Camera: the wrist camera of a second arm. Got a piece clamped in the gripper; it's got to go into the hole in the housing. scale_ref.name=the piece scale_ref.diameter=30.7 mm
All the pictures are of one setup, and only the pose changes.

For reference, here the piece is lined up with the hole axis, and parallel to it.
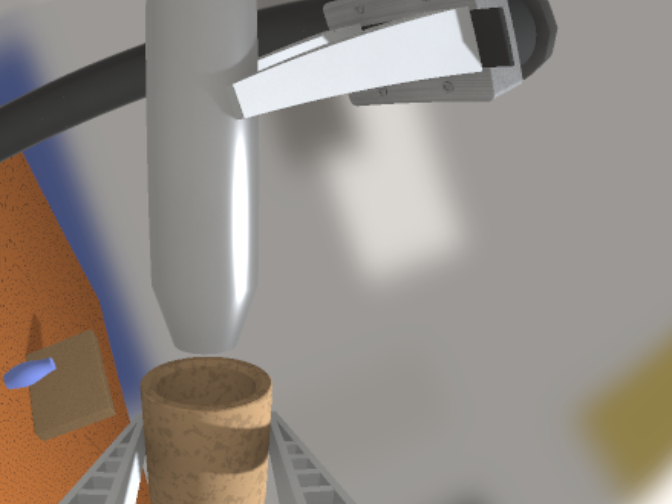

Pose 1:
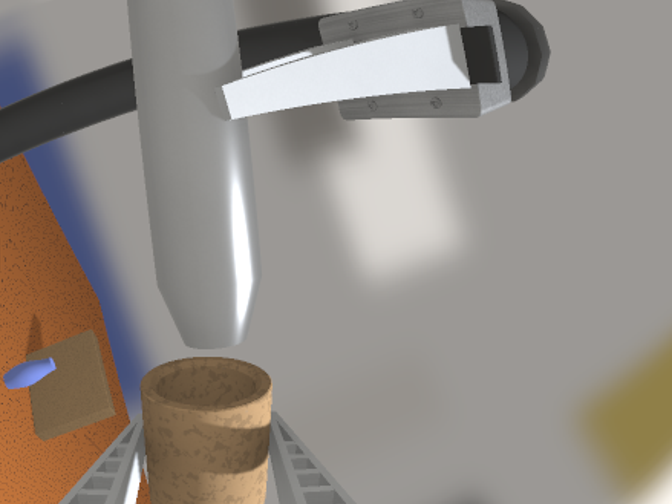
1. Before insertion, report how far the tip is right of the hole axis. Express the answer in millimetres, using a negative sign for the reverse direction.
3.0
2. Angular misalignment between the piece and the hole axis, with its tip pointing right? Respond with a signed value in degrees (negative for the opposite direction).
5
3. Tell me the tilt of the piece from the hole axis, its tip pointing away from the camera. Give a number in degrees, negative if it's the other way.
-3
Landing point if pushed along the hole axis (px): [215, 378]

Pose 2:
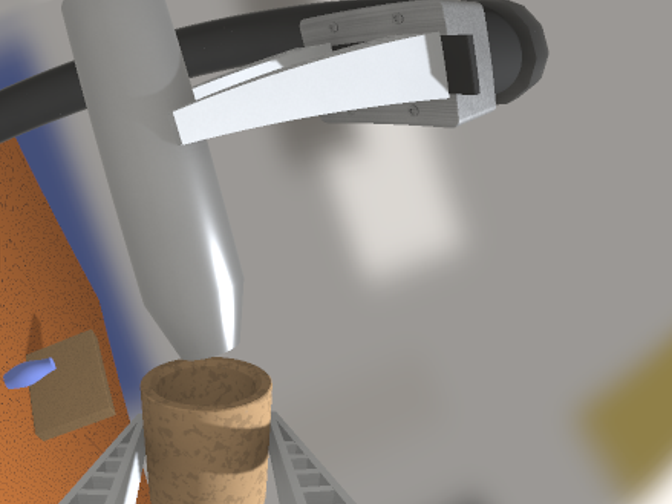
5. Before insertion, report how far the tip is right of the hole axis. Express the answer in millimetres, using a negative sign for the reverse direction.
1.3
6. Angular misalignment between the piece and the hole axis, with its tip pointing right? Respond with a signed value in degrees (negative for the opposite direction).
14
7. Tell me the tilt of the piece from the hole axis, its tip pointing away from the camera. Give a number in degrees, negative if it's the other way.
-4
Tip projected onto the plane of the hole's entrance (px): [210, 377]

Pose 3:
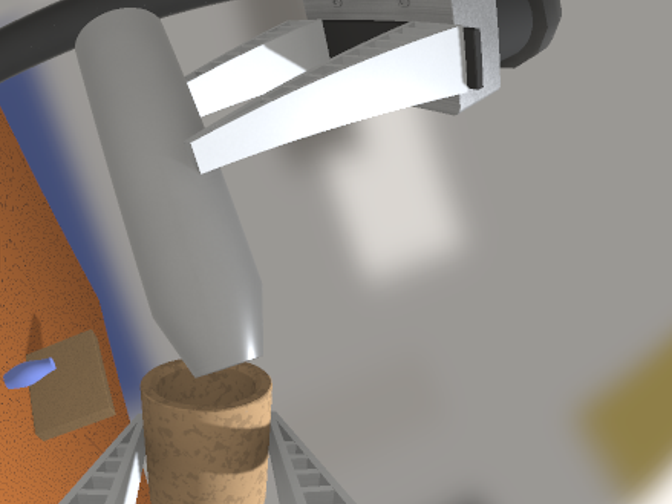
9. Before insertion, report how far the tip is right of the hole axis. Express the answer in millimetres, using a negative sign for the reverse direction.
6.6
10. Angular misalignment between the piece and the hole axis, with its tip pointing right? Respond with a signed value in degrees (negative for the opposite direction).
18
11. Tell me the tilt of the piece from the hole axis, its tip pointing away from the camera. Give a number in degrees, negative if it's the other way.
-24
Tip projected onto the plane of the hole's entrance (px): [228, 406]
